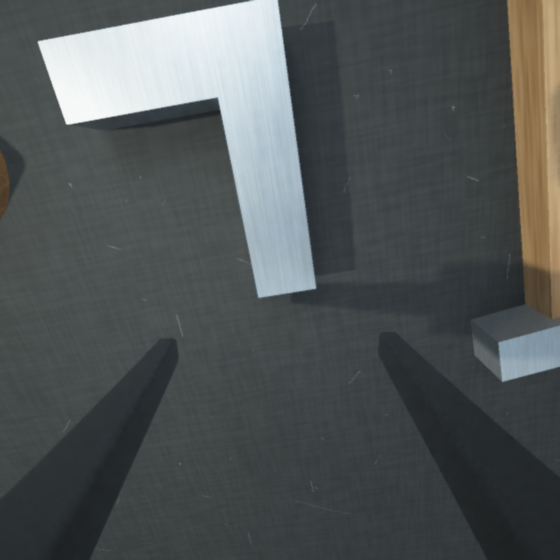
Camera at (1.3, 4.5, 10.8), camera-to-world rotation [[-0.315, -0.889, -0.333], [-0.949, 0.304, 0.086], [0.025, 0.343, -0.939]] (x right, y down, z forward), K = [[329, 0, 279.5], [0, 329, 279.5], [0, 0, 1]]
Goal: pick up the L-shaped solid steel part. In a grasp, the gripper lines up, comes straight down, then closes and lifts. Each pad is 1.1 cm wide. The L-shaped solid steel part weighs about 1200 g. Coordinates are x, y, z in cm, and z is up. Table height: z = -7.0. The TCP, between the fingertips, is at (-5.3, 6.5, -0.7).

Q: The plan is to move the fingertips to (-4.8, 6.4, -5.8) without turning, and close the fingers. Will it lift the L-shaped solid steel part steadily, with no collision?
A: No.

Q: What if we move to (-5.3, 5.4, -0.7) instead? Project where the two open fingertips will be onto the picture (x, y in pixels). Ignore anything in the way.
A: (204, 340) and (406, 334)

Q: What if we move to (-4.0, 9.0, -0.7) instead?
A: (104, 339) and (310, 333)

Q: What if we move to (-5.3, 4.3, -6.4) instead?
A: (242, 281) and (386, 278)
